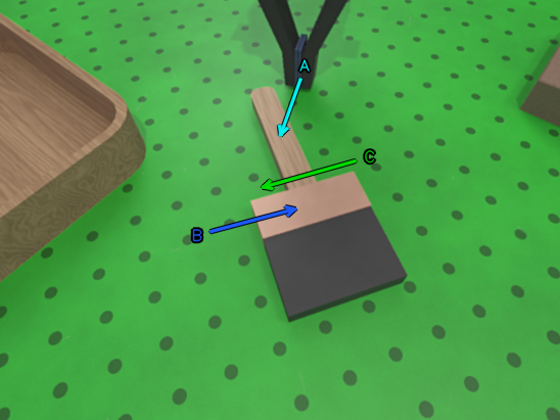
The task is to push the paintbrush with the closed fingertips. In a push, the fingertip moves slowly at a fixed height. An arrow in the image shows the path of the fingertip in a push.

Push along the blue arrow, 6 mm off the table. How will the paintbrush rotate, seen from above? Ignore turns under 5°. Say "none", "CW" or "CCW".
none
